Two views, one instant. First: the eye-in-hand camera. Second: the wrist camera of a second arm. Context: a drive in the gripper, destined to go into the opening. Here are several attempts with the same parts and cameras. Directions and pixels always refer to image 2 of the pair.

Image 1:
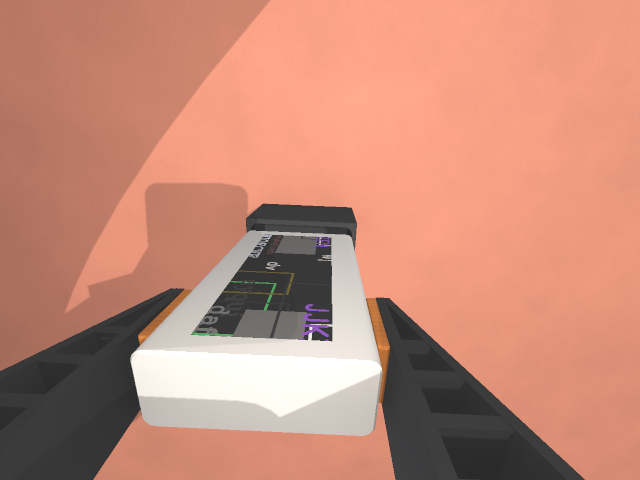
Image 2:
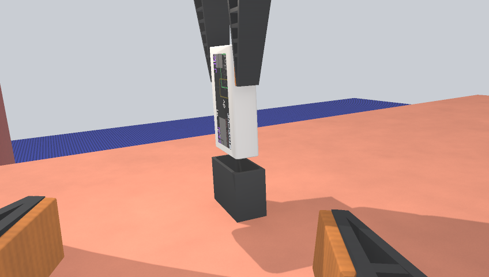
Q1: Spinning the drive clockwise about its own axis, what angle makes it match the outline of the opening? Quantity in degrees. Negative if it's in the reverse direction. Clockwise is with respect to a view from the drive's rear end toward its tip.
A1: 0.0

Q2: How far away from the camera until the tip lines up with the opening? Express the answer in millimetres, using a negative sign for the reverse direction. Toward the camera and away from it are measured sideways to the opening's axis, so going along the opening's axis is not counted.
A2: 0

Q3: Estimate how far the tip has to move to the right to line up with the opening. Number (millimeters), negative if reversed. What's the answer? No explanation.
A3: 0

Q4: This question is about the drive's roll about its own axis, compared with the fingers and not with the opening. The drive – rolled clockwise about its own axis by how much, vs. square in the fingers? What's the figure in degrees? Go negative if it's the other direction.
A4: 0.0
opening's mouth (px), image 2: [236, 162]

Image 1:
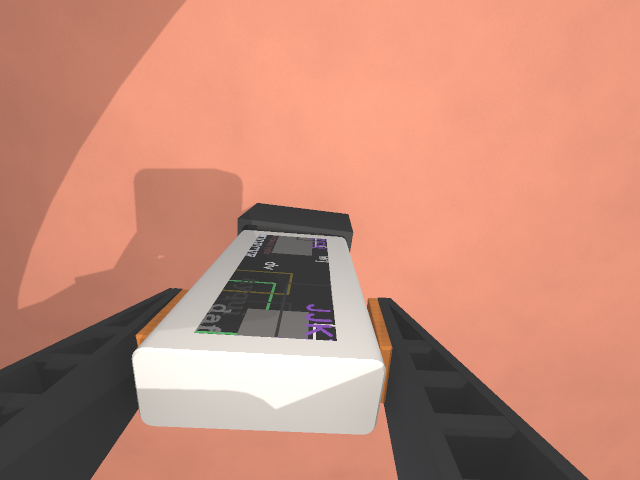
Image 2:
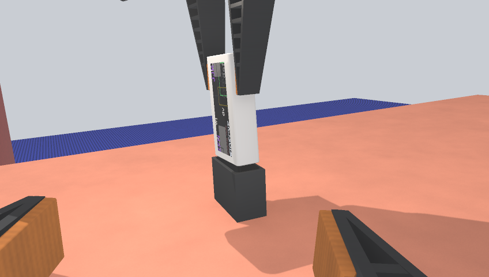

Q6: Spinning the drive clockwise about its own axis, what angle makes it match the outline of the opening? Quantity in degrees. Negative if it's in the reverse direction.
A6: +2.0

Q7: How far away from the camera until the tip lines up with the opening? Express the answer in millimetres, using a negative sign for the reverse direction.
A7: 0

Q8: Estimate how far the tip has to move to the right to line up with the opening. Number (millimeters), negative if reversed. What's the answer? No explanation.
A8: 0

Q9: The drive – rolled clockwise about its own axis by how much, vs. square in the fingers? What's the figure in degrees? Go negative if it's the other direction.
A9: +2.6
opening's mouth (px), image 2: [236, 162]

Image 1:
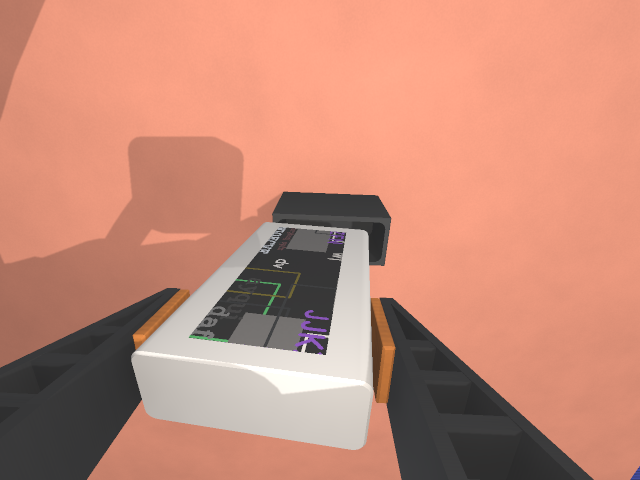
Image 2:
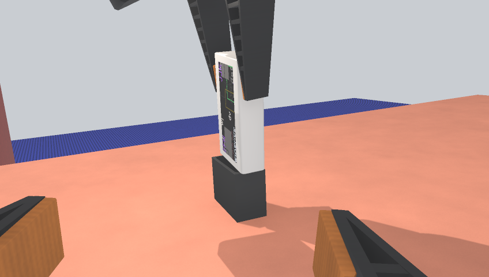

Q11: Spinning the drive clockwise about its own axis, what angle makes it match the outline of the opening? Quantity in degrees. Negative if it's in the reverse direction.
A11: 0.0

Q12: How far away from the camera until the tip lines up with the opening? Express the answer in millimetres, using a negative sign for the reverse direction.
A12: +6

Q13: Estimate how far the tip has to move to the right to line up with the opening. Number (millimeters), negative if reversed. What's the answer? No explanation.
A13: -3

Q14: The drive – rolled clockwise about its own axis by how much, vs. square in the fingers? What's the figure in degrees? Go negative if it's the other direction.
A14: +0.1
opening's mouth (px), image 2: [236, 162]
